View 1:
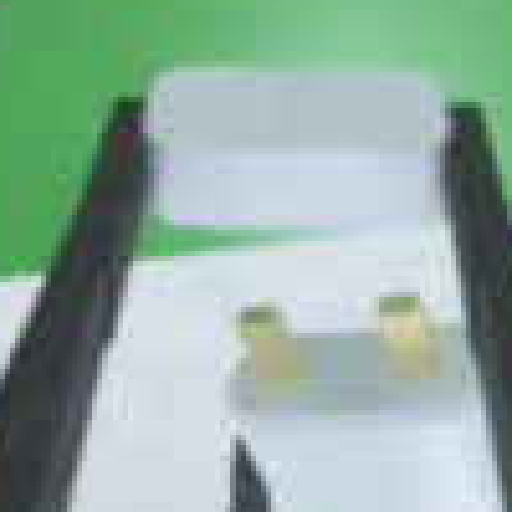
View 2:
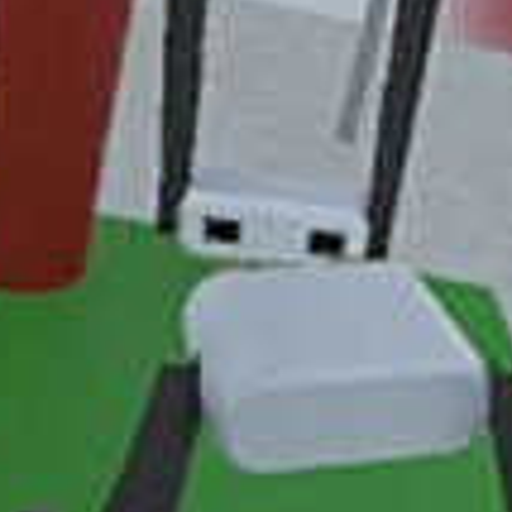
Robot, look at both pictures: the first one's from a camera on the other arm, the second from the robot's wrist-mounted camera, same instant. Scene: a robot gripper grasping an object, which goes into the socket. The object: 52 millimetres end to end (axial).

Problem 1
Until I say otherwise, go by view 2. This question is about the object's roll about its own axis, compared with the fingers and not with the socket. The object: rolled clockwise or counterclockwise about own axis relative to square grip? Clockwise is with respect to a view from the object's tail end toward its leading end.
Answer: Clockwise
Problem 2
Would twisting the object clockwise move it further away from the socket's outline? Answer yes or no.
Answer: No
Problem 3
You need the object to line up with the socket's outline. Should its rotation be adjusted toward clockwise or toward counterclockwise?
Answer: It should be adjusted toward clockwise.
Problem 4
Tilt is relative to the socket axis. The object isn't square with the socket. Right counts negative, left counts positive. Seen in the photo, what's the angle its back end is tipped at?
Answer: -16°
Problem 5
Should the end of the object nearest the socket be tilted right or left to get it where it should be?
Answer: right
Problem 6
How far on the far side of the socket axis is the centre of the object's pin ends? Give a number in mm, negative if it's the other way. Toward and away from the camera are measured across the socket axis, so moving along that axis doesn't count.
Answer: -3.4
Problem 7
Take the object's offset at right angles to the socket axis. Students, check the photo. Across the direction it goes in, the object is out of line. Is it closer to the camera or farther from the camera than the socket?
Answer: Closer
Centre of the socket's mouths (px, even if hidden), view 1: (300, 195)
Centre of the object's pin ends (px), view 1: (325, 309)
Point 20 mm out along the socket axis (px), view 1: (301, 284)
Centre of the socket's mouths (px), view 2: (274, 237)
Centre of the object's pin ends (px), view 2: (285, 268)
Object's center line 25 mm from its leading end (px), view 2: (317, 331)
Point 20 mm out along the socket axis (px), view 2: (265, 277)
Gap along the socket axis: 21.4 mm
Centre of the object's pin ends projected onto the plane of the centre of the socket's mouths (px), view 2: (293, 225)
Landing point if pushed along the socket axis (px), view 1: (326, 214)
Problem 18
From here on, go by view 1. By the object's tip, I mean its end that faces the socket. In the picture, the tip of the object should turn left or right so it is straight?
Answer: right
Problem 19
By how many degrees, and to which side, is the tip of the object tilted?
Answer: 16° to the left
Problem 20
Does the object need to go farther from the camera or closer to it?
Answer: Farther from the camera, by 3.1 mm.
